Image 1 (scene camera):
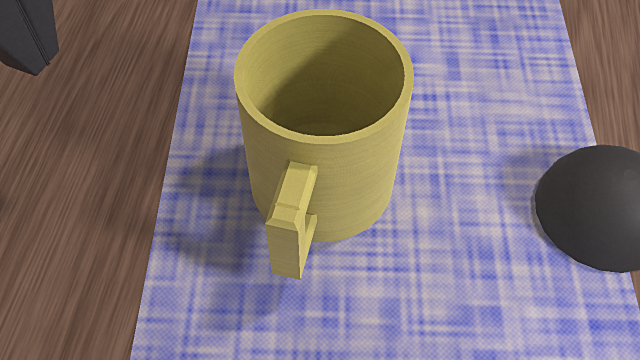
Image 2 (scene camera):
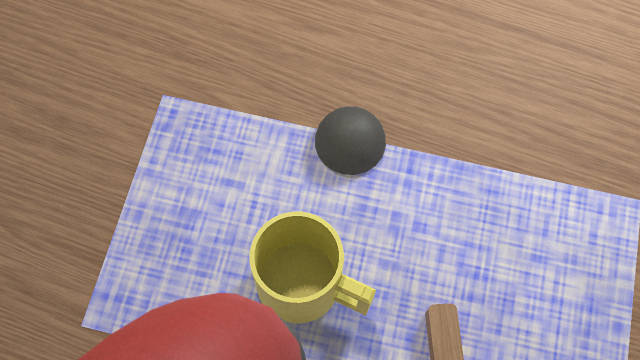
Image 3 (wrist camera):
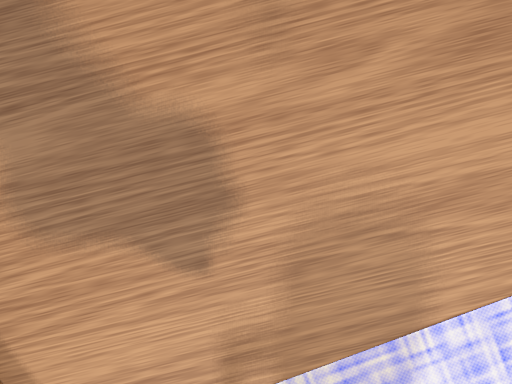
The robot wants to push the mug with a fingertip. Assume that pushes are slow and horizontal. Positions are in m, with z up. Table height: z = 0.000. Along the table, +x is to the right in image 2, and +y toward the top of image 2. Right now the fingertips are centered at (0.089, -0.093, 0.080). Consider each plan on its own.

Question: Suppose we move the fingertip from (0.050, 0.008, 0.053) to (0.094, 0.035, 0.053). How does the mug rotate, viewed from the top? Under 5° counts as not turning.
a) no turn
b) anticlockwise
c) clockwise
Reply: c

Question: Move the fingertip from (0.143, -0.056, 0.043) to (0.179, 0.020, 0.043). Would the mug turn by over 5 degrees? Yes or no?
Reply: Yes

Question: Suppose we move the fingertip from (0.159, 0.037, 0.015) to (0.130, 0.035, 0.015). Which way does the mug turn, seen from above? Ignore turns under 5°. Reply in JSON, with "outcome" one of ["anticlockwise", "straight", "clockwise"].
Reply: {"outcome": "anticlockwise"}

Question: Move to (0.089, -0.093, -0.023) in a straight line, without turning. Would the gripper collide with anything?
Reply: Yes.
